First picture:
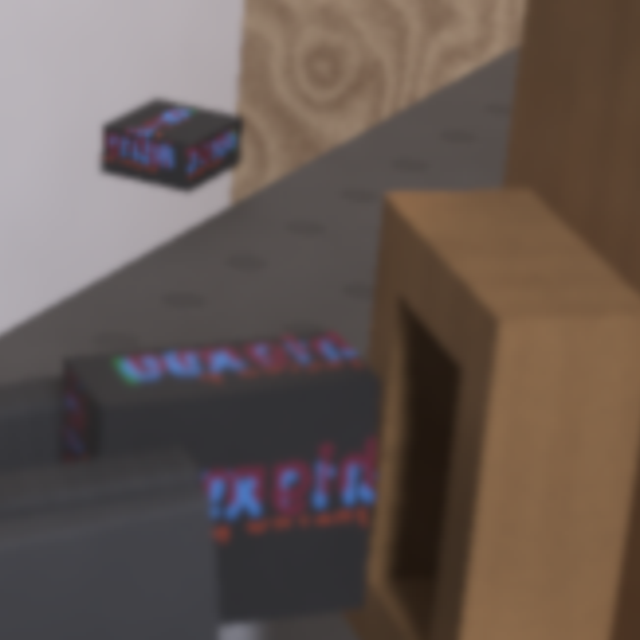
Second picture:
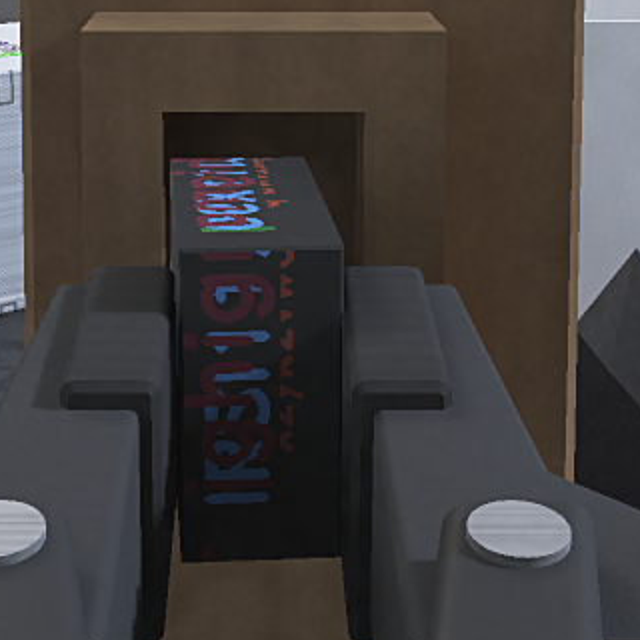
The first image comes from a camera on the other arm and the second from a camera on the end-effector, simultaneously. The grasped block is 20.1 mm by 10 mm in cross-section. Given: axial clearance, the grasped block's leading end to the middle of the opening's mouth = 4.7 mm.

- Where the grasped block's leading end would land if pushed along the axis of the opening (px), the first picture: (406, 467)
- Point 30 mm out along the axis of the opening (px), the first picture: (46, 499)
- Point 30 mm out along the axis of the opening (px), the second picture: (265, 416)

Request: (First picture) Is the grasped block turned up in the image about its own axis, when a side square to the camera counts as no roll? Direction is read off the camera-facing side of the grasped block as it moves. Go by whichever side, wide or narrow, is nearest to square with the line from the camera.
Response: No

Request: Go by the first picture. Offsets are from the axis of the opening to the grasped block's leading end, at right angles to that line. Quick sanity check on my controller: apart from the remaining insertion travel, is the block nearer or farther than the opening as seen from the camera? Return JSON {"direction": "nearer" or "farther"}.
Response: {"direction": "farther"}

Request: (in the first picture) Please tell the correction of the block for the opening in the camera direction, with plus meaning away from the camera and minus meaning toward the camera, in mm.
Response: -1.7 mm
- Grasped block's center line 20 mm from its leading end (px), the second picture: (258, 389)

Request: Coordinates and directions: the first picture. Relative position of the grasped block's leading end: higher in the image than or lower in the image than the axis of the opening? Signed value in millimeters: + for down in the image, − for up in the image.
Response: -1.1
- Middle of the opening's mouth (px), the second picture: (263, 274)
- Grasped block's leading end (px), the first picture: (350, 470)
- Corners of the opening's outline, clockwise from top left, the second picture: (162, 111), (364, 111), (362, 432), (164, 432)

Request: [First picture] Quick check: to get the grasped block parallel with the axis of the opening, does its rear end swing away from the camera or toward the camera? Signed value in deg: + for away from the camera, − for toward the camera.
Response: 3

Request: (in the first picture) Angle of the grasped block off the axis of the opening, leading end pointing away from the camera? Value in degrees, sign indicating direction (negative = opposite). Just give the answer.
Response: 3

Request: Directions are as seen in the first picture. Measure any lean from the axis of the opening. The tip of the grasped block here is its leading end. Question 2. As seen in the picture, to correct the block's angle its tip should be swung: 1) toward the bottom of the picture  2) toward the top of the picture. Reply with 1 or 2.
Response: 1
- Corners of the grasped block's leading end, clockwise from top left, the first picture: (335, 330), (382, 377), (365, 608), (321, 555)
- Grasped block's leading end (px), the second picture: (237, 287)
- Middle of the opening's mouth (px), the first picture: (413, 480)
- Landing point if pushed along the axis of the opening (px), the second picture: (238, 270)
